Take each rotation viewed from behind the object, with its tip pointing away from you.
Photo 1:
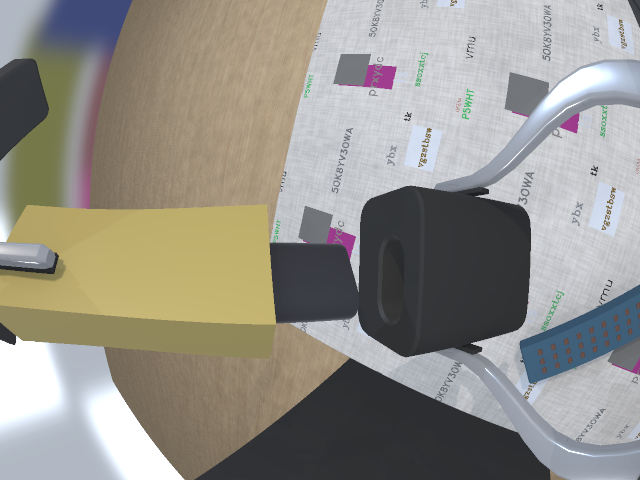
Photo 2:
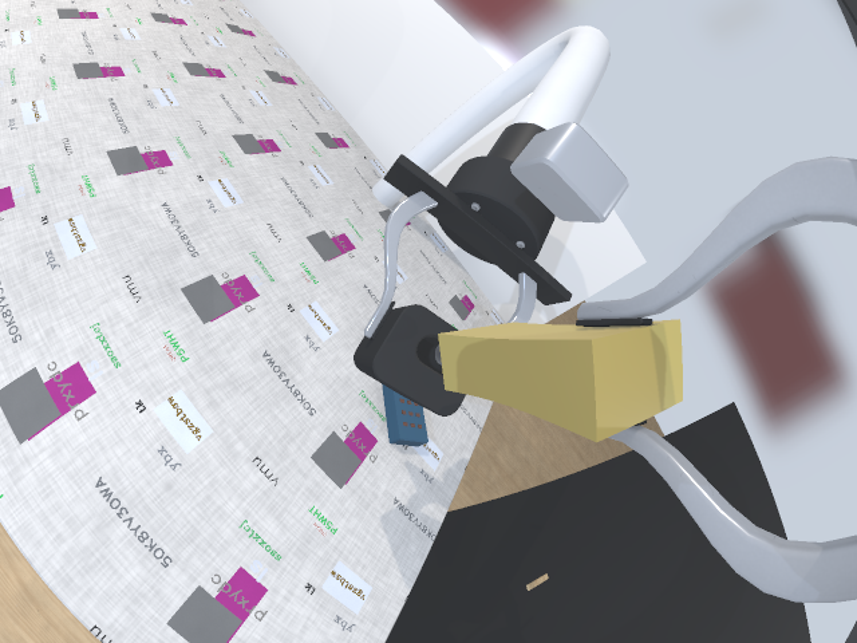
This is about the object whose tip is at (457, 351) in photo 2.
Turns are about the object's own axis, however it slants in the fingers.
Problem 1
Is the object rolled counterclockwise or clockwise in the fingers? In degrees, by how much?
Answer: 10° counterclockwise
